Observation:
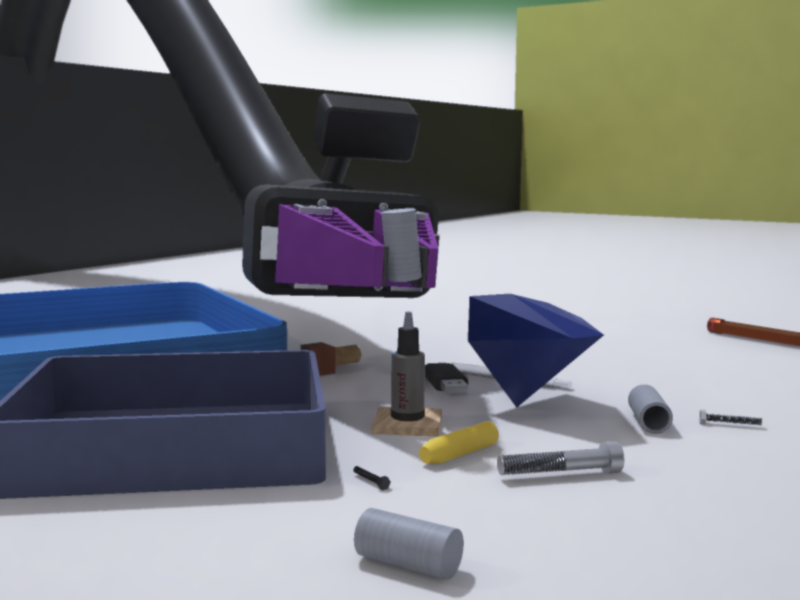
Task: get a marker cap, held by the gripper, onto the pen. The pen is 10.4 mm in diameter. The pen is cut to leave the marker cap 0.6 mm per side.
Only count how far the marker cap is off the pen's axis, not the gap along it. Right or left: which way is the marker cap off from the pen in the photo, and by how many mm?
Left, 1.8 mm

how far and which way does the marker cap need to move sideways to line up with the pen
1.8 mm right

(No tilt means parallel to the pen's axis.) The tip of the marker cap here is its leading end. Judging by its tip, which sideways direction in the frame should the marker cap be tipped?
Left

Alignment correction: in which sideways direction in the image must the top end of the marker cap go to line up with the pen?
Right

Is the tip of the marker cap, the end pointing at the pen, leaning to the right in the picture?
Yes
